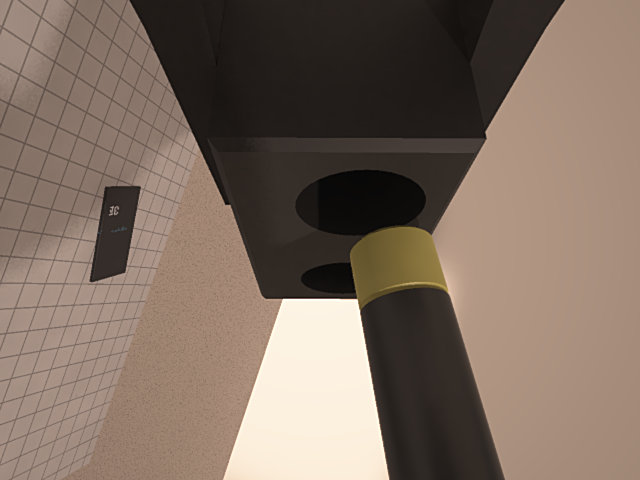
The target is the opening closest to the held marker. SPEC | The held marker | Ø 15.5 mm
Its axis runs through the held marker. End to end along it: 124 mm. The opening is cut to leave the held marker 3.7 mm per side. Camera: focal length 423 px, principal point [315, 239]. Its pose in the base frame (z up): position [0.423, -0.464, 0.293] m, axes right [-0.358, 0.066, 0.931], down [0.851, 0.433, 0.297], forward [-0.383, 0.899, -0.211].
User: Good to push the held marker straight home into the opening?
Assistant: Not yet. Tilt the held marker's tail end 7 degrees left and 5 degrees to the far side, pivoting on its leading end. Move the held marker 5.0 mm left and 7.3 mm to the near side. Then guide it straight in.
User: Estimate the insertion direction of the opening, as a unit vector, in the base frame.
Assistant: [-0.93, 0.00, -0.36]
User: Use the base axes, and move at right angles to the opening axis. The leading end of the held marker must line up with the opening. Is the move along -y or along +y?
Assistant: -y
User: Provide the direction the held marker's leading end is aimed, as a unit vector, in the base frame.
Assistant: [-0.88, 0.09, -0.46]
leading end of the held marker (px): [390, 245]
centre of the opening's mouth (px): [359, 207]
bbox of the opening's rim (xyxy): [295, 170, 425, 235]
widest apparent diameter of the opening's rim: 130 px
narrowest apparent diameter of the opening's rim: 66 px
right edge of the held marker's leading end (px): [426, 239]
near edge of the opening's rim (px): [355, 170]
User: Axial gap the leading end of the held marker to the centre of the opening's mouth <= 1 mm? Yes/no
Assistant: no
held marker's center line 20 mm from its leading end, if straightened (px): [399, 354]
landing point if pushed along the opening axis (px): [388, 224]
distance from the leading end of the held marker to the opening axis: 8.8 mm
